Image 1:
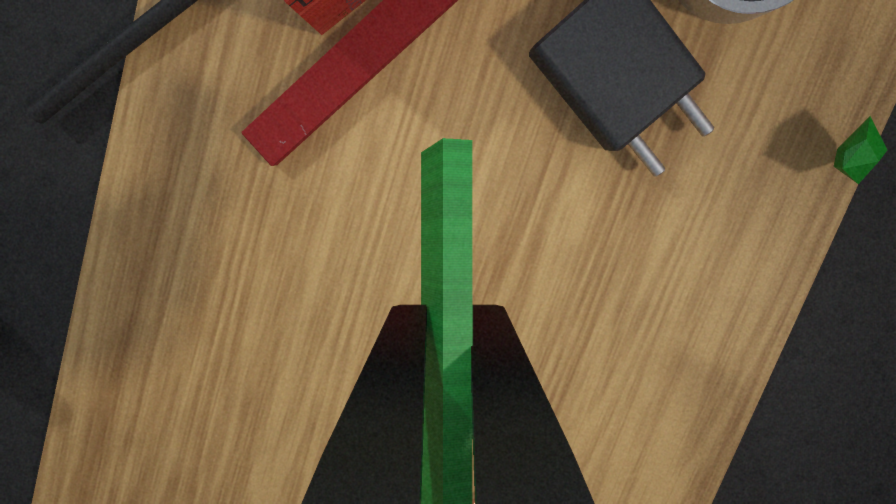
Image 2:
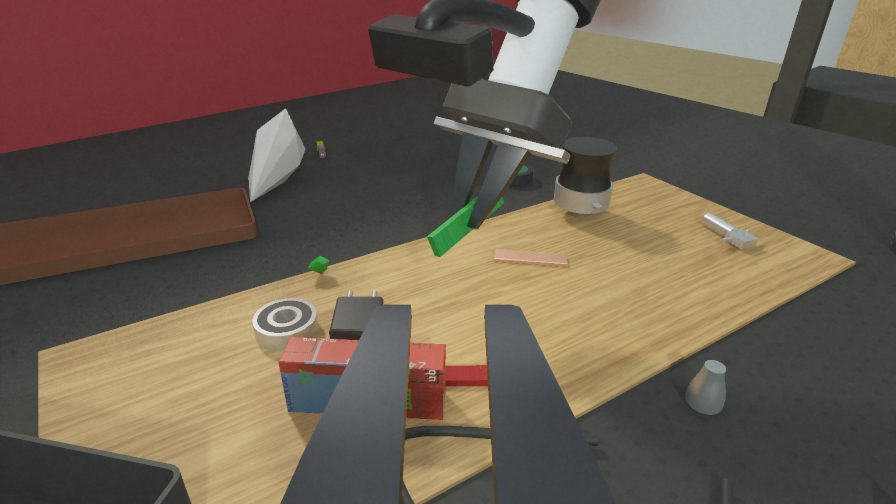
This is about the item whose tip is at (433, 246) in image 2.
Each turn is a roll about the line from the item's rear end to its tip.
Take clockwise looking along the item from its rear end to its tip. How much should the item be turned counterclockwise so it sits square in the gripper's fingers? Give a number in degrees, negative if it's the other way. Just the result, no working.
18
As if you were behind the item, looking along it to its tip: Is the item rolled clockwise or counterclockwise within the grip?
Clockwise
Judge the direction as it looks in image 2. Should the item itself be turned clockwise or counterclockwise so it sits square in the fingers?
Clockwise
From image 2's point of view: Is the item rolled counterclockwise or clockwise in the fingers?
Counterclockwise
